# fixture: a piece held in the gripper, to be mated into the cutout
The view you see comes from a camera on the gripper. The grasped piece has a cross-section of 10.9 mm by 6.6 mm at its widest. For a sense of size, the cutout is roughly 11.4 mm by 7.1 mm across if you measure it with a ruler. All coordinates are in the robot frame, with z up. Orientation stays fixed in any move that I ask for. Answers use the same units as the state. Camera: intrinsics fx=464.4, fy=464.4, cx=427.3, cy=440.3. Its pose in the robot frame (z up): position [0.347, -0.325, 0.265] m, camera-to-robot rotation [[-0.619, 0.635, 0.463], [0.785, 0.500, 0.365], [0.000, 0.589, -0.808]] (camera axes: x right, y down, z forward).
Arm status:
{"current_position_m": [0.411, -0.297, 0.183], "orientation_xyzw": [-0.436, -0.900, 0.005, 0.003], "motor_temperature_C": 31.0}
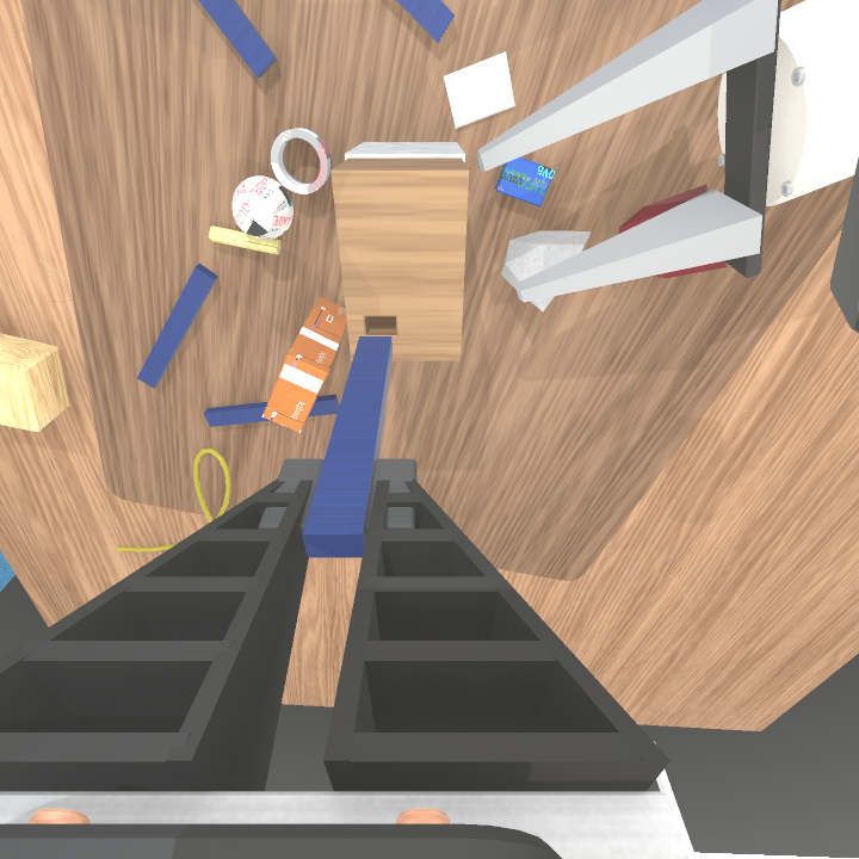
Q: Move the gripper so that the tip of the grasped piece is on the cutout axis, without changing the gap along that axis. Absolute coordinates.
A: [0.411, -0.297, 0.183]

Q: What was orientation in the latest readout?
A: [-0.436, -0.900, 0.005, 0.003]

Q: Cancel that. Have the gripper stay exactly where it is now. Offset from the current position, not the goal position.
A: [0.000, 0.000, 0.000]
